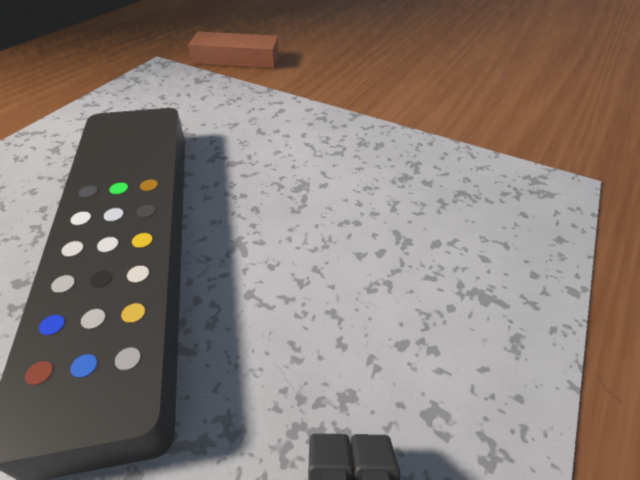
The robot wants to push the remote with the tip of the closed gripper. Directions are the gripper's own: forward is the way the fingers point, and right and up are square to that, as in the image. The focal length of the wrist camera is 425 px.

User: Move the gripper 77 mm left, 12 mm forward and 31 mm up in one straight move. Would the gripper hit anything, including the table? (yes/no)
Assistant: yes

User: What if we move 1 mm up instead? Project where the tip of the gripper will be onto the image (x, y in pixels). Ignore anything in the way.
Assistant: (349, 448)

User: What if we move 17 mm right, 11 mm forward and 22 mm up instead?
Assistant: (405, 358)
